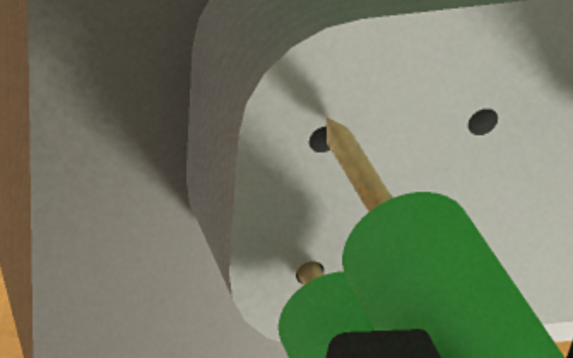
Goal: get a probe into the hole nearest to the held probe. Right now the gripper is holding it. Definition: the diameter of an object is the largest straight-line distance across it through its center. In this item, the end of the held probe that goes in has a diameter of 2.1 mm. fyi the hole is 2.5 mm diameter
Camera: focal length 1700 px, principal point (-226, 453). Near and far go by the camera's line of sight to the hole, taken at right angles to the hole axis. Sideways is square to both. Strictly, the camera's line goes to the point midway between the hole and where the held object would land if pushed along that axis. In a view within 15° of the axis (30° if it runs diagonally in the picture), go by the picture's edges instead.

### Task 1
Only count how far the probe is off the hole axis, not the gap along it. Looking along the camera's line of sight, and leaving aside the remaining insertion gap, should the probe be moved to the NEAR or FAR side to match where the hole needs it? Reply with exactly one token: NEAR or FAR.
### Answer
FAR
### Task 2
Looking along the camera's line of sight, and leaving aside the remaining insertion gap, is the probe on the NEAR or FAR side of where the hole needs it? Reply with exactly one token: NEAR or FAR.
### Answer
NEAR
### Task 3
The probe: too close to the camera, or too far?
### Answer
Too close
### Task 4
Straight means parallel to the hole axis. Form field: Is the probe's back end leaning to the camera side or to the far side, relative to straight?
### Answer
The back end leans 2° to the far side.
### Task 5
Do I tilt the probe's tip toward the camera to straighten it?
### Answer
No.
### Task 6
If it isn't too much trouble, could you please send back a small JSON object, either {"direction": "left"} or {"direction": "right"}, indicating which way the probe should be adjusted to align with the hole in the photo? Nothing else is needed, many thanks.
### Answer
{"direction": "left"}
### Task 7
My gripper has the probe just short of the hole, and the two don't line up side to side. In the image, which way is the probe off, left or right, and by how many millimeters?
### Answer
Right, 1.1 mm
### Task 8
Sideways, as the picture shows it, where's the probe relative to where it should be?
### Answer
Too far right
